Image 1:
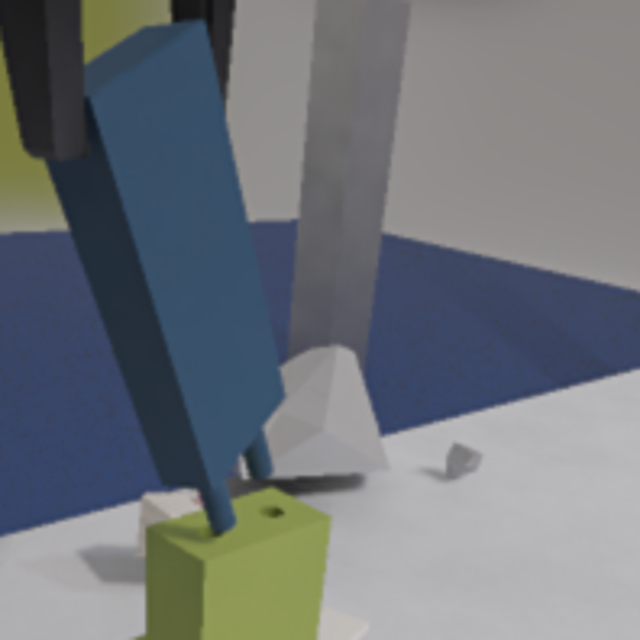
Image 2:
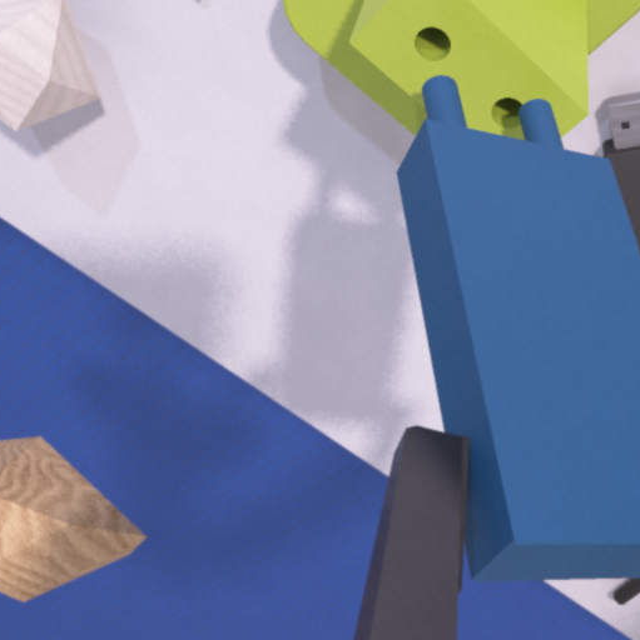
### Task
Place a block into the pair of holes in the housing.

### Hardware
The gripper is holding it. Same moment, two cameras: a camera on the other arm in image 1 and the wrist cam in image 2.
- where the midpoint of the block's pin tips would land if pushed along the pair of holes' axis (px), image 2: [490, 79]

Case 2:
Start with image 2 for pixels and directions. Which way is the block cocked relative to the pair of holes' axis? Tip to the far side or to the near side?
near side

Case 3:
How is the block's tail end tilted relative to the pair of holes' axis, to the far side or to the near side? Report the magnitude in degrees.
13 degrees to the far side

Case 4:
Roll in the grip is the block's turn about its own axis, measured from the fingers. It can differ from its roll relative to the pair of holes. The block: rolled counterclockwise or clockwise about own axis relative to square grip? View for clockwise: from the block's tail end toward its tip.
clockwise
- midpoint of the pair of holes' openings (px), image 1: [241, 521]
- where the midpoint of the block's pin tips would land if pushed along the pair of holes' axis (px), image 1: [241, 527]

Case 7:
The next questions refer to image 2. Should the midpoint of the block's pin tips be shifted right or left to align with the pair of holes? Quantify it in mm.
2.9 mm left

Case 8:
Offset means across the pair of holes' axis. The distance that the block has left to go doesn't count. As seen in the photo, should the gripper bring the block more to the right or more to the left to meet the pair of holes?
It should bring it more to the left.
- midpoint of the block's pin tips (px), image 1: [243, 499]
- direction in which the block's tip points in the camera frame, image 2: [-0.20, -0.83, 0.52]

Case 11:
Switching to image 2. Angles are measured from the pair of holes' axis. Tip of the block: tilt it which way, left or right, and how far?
16° to the right

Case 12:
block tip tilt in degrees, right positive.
-16

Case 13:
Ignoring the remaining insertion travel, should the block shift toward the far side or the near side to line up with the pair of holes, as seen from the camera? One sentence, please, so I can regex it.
It should shift toward the far side.
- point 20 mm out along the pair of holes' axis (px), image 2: [460, 146]
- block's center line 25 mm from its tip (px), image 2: [520, 223]
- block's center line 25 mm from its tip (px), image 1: [211, 387]
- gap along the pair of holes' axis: 6.1 mm
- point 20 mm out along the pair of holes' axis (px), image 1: [247, 425]
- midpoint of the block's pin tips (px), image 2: [487, 97]
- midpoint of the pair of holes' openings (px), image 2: [471, 79]

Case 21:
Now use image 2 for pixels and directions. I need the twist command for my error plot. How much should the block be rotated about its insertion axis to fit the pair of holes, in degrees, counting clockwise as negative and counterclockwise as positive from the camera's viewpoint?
-19°

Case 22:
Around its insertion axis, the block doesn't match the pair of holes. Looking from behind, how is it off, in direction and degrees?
Counter-clockwise by 19°
